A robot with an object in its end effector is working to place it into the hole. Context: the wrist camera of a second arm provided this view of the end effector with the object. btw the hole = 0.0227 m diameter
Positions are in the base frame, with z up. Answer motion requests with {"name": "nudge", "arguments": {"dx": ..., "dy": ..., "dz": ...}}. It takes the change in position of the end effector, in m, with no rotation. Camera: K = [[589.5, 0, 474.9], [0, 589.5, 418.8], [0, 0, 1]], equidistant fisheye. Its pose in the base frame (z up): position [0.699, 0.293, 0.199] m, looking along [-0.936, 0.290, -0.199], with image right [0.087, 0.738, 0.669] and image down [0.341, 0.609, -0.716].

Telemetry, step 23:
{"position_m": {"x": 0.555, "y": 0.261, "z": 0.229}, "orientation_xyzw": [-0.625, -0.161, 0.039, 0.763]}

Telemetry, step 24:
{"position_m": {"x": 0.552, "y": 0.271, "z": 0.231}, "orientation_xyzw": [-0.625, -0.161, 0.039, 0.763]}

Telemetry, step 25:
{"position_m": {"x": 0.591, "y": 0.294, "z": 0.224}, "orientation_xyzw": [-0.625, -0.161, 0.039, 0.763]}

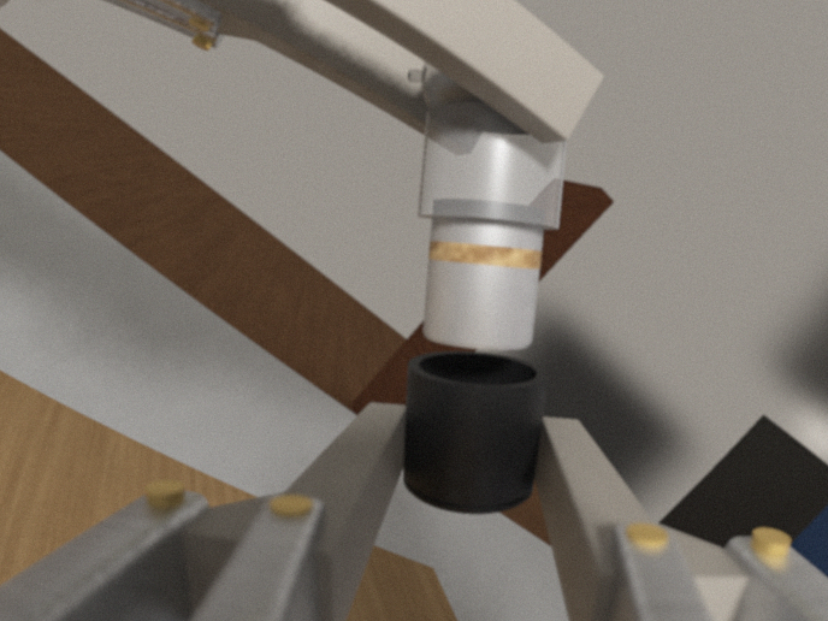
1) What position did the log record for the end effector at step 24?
{"x": 0.552, "y": 0.271, "z": 0.231}
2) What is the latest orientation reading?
[-0.625, -0.161, 0.039, 0.763]
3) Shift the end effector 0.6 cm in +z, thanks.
{"name": "nudge", "arguments": {"dx": 0.000, "dy": 0.000, "dz": 0.006}}
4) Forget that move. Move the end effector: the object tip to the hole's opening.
{"name": "nudge", "arguments": {"dx": -0.004, "dy": 0.005, "dz": -0.004}}
